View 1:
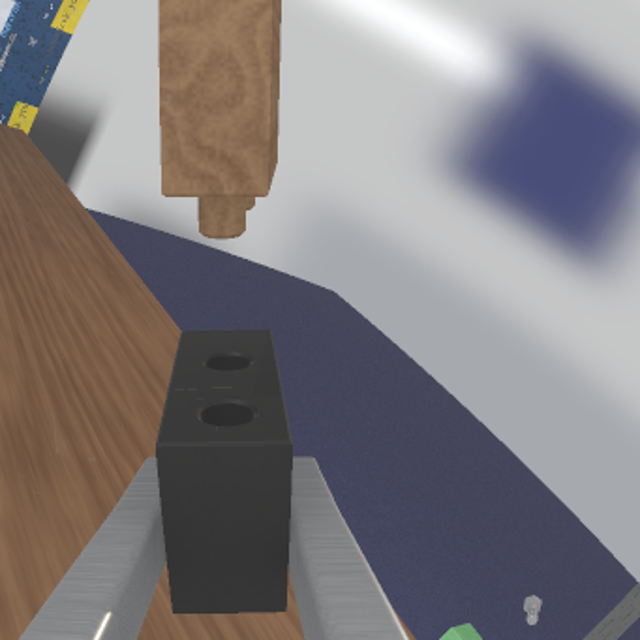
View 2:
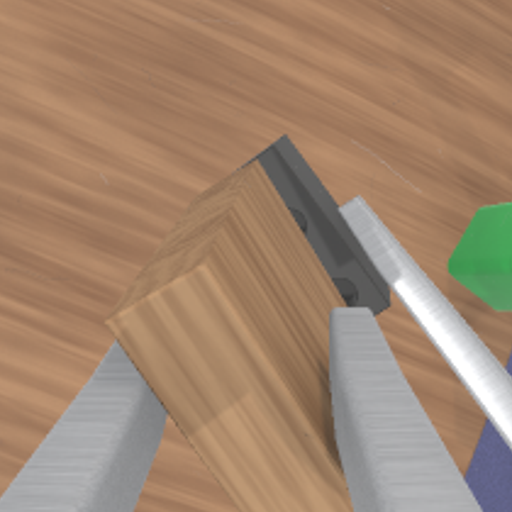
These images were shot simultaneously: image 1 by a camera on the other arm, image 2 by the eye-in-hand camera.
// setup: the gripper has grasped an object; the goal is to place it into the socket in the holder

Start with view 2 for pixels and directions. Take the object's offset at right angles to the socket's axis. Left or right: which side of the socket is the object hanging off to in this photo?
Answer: left
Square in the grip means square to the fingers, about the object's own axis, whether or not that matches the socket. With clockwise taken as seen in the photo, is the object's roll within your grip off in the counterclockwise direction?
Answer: Yes
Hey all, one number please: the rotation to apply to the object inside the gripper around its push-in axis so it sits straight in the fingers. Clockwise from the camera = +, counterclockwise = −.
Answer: 30°
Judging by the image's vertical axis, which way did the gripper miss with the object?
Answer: Up
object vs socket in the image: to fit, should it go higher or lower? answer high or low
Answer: low
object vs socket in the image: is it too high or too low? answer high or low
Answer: high
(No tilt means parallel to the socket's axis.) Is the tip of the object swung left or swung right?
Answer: It's swung left.
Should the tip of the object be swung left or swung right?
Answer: It should be swung right.
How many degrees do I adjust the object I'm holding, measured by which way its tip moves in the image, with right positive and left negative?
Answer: 3°
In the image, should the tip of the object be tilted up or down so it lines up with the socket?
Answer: down
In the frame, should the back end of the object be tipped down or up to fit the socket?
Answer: up
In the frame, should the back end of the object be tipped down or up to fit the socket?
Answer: up
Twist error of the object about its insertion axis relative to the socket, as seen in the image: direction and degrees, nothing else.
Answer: clockwise 6°
